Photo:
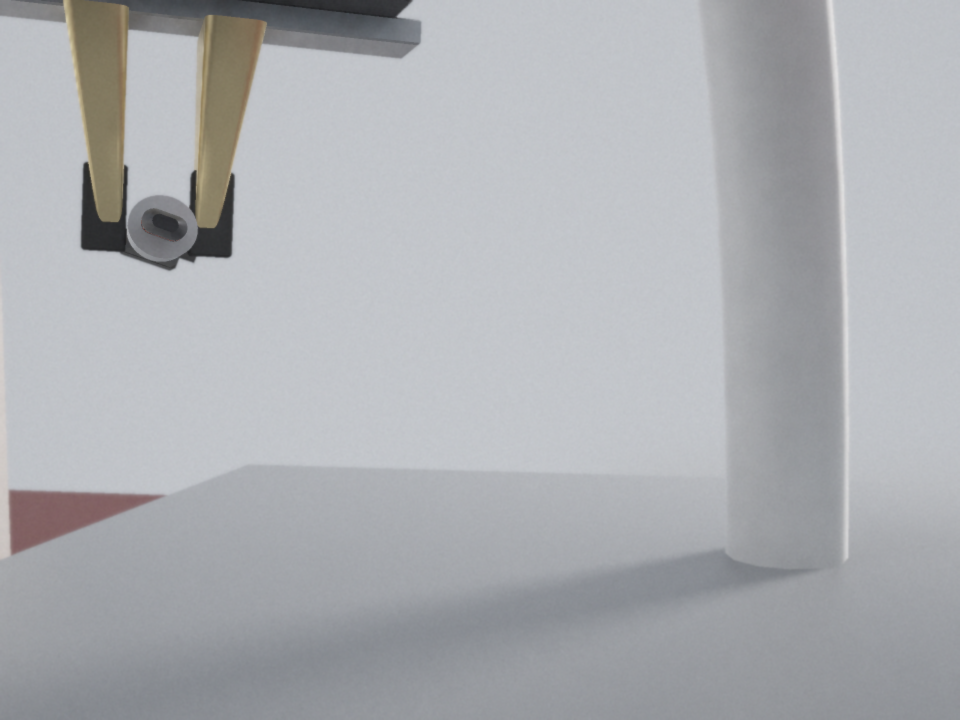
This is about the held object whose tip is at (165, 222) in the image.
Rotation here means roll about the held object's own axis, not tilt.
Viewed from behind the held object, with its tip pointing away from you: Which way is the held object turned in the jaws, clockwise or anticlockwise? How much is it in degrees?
17° anticlockwise
